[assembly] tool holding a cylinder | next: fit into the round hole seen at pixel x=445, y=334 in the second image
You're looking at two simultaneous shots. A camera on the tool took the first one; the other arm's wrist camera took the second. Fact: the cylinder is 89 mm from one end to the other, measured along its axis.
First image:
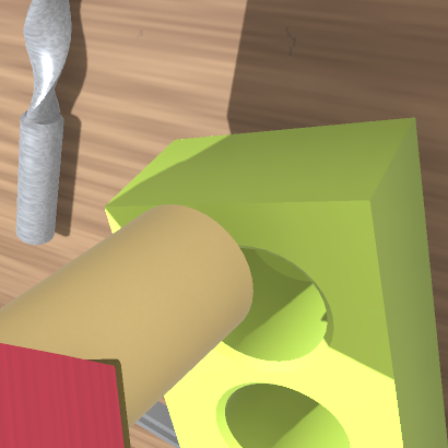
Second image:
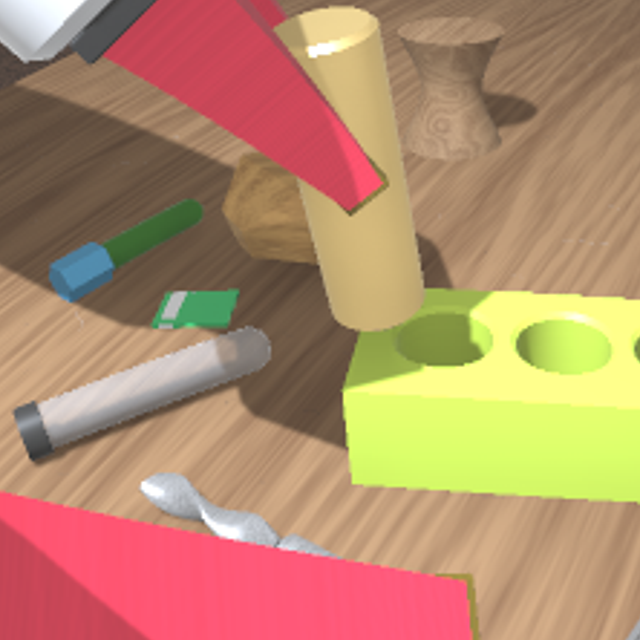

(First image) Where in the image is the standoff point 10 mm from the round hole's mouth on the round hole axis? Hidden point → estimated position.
(235, 338)
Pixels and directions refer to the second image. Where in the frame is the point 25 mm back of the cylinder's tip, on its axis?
(364, 235)
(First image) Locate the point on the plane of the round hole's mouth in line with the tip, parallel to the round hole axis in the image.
(217, 234)
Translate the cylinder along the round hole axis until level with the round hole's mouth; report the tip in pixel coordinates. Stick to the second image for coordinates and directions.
(381, 339)
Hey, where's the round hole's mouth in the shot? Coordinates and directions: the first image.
(253, 311)
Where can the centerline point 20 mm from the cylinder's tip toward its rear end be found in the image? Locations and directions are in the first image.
(130, 316)
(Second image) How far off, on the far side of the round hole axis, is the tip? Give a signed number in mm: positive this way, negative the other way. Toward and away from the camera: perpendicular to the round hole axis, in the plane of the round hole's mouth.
-1.0
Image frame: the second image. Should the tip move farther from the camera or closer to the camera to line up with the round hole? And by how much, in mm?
1.0 mm farther
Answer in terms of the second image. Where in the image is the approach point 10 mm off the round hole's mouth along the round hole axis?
(444, 307)
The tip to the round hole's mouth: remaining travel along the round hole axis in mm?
12.9 mm
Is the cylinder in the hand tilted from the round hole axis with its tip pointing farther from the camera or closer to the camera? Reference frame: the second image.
Farther
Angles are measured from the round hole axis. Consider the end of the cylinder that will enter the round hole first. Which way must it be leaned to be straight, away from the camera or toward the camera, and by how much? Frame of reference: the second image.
Toward the camera, 7°
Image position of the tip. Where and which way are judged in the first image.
(191, 267)
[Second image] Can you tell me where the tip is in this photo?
(378, 303)
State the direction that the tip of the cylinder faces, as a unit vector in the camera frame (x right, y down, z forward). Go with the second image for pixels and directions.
[0.13, 0.65, 0.74]
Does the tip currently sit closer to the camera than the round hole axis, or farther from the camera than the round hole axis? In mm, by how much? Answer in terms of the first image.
12.5 mm closer
